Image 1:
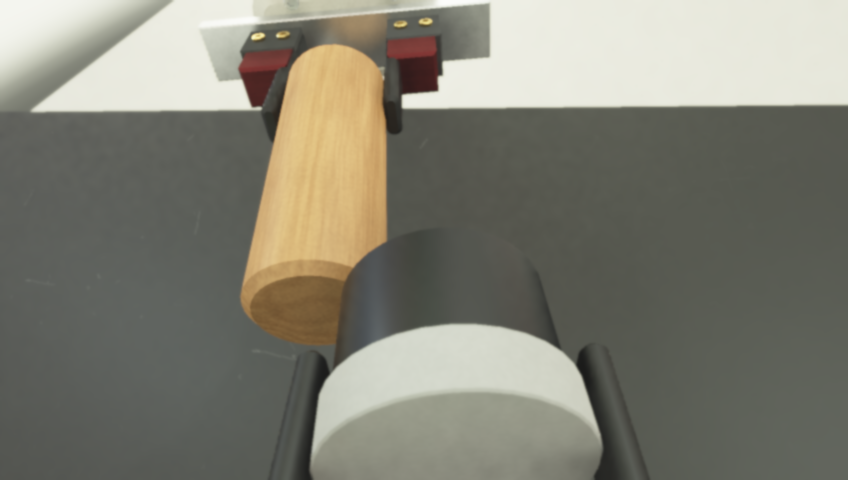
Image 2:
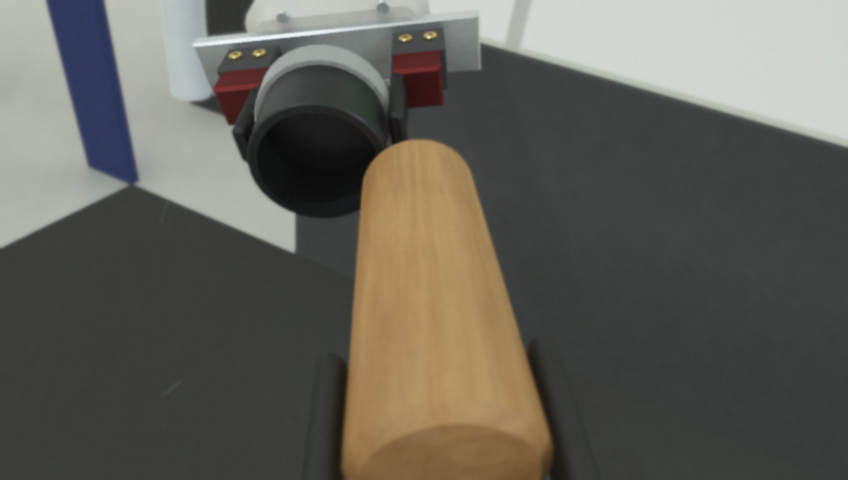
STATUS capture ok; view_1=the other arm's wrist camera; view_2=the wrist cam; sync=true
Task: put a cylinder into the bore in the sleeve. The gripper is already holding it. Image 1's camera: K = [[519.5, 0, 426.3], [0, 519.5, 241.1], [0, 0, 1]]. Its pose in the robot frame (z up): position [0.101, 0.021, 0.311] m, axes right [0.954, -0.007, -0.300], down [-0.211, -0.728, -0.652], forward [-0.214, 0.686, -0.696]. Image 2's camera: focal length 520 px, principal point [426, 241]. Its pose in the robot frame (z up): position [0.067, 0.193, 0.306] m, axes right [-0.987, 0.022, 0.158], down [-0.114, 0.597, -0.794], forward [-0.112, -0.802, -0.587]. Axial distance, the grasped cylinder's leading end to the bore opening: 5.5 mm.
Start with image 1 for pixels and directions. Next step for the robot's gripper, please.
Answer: Tilt the cylinder's back end 8° away from the camera, pivoting on its tip. Move the cylinder 23.1 mm right and 9.6 mm toward the camera. Then guide it straight in.
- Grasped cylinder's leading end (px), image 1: [314, 313]
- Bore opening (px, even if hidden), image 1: [441, 303]
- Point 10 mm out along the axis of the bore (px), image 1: [438, 265]
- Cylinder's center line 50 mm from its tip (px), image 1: [331, 148]
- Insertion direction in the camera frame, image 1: [0.05, 0.65, -0.76]
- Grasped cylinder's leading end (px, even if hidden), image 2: [417, 187]
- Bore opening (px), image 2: [318, 166]
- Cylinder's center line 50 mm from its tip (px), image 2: [432, 325]
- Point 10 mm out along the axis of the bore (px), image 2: [315, 190]
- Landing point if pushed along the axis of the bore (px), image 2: [416, 174]
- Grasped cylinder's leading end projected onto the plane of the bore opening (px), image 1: [310, 336]
